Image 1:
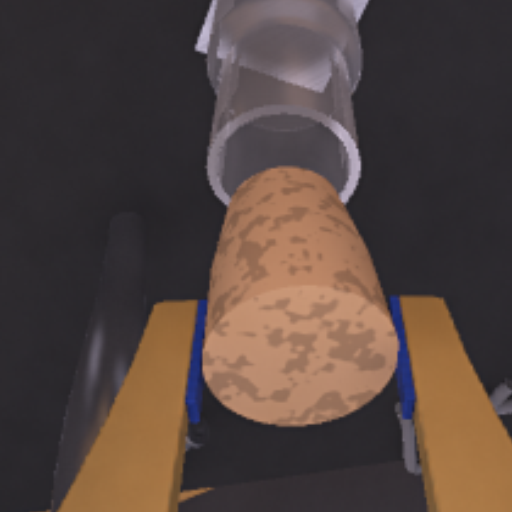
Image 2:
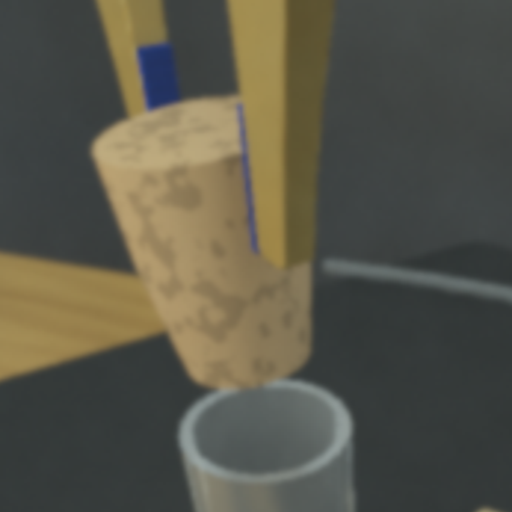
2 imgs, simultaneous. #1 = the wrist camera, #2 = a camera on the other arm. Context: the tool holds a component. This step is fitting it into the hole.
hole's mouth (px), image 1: x=283, y=169
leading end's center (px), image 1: x=284, y=214
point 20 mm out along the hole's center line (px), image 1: x=282, y=238
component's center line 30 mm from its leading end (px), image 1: x=299, y=341
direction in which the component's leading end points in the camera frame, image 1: [-0.07, -0.48, 0.87]
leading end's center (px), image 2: x=249, y=354
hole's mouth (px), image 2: x=265, y=427
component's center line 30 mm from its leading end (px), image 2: x=201, y=158
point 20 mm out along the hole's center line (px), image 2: x=252, y=324
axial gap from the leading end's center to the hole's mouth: 14.9 mm
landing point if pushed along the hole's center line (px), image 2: x=259, y=428
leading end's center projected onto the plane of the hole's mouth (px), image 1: x=285, y=164
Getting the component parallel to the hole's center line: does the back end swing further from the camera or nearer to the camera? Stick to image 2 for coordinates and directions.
nearer
